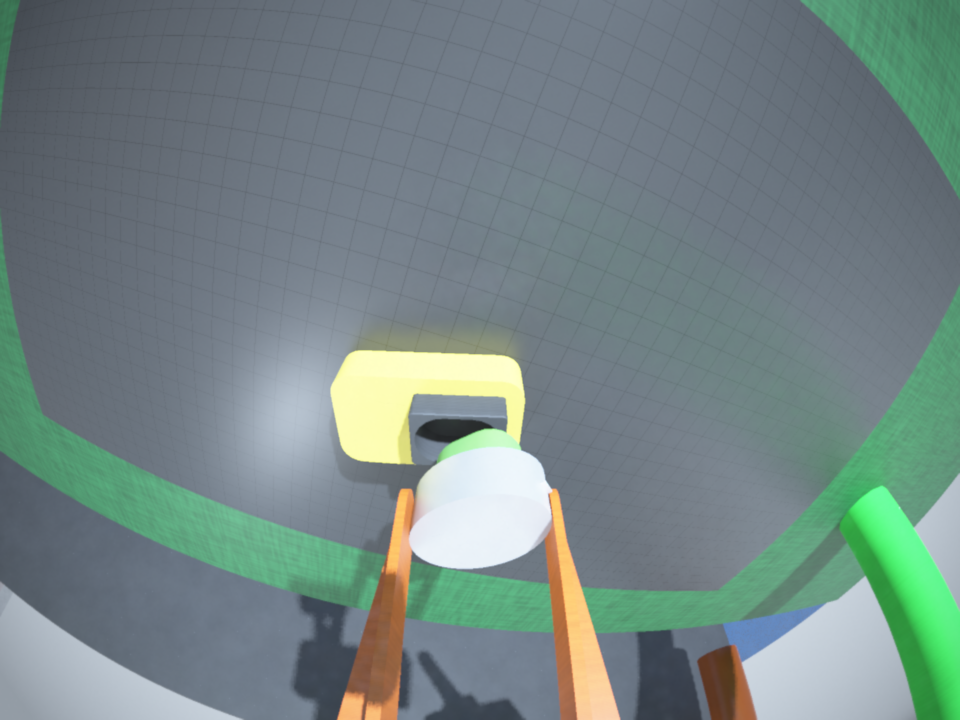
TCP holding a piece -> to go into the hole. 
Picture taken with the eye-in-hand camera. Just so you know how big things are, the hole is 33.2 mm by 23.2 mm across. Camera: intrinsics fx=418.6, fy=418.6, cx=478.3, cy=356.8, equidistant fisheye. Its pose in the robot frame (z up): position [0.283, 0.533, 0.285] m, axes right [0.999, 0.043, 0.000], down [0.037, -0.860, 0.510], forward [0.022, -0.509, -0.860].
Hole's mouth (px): x=457, y=442
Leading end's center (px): x=478, y=456
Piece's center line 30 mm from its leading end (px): x=478, y=518
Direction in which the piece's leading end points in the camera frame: [0.00, -0.47, 0.88]
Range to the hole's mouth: 16.0 cm
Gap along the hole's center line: 7 mm
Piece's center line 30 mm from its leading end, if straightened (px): x=478, y=521
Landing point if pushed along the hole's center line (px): x=478, y=442

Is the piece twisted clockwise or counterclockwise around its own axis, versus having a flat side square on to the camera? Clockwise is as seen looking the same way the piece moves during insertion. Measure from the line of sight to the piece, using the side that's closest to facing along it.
Counterclockwise

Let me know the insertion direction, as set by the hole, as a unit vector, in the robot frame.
[0.00, 0.00, -1.00]

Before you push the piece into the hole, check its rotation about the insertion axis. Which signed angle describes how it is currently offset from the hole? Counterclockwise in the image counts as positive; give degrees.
+32°

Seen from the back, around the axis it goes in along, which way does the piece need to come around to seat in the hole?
Clockwise

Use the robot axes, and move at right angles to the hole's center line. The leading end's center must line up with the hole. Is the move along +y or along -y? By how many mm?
0 mm

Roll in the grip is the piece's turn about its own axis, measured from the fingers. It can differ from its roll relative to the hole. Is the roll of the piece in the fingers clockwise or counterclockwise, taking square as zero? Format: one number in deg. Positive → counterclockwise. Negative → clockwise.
29

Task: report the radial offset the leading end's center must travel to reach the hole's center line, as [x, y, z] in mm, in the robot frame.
[-8.1, -0.2, 0.0]

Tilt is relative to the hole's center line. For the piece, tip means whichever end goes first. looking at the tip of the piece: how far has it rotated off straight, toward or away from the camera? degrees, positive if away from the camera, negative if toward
+3°

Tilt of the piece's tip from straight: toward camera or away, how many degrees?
Away, 3°
